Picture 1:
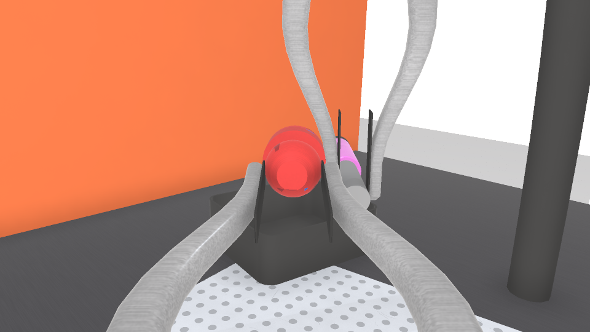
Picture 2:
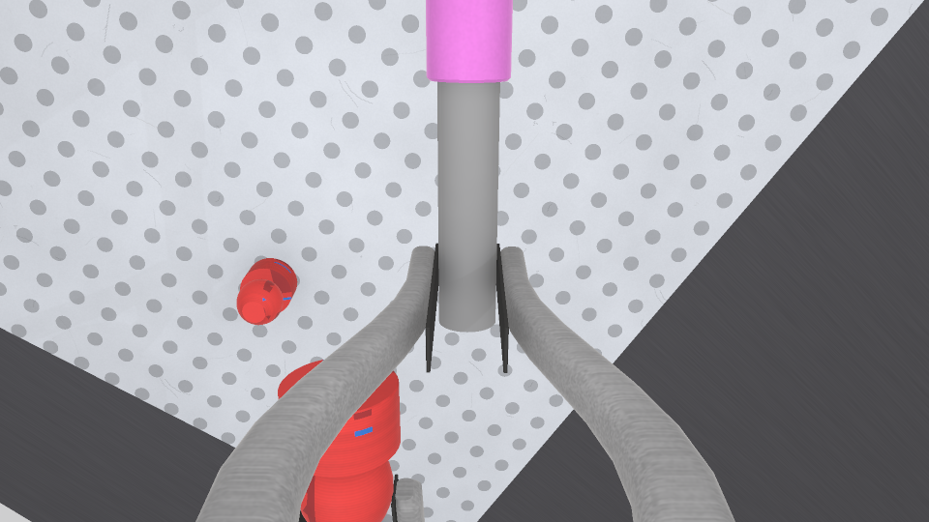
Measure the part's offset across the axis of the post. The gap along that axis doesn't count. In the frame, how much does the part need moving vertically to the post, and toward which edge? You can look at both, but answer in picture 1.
21 mm, toward the bottom edge
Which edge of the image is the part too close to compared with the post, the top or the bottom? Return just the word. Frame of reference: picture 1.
top
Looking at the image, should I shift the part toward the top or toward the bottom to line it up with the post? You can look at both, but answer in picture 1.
Shift it toward the bottom of the image.
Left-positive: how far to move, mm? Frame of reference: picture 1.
-26 mm
